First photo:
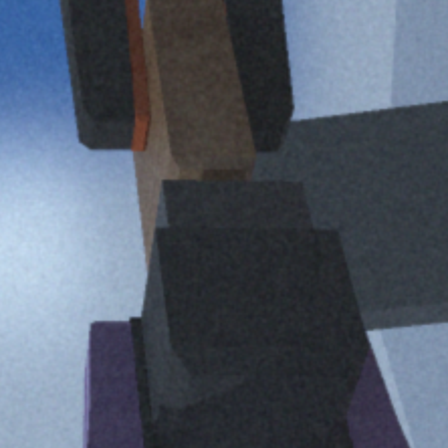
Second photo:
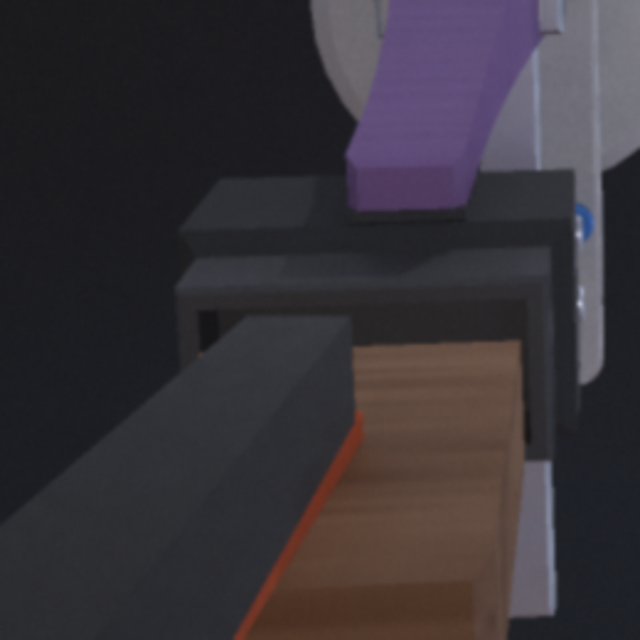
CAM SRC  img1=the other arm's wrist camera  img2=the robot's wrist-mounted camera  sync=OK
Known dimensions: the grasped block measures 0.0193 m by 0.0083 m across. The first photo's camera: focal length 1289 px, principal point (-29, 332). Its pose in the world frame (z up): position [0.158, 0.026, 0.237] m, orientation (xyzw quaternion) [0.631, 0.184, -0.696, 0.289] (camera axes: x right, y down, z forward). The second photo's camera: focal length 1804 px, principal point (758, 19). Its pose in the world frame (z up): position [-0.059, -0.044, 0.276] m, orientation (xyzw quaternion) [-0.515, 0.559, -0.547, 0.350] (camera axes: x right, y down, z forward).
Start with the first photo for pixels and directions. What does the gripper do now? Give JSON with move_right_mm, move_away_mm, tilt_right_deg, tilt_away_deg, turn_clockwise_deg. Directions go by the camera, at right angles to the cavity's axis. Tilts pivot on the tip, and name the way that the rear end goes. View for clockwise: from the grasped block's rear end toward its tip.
{"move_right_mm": 0.5, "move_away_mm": -0.6, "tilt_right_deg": 0, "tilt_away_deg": 0, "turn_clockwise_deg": 0}

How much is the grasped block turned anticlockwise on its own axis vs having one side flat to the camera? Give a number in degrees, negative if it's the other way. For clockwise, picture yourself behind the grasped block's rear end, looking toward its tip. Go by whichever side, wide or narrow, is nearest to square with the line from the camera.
14.5
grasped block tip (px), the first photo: (201, 235)
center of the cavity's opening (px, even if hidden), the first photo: (212, 269)
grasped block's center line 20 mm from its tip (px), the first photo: (181, 113)
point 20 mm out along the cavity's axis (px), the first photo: (190, 141)
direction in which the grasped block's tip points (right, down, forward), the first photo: [-0.01, 0.74, -0.67]
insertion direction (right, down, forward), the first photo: [-0.01, 0.74, -0.68]
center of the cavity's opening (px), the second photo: (366, 378)
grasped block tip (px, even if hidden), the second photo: (366, 405)
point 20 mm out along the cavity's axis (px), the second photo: (320, 511)
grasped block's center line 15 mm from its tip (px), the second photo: (330, 510)
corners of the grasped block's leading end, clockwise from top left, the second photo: (219, 360), (507, 350), (510, 450), (225, 461)
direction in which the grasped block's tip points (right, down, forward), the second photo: [-0.08, -0.17, 0.98]
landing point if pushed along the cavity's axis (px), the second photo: (377, 372)
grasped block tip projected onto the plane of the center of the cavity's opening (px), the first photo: (207, 275)

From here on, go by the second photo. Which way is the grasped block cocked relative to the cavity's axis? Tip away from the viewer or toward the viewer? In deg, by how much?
0.0°
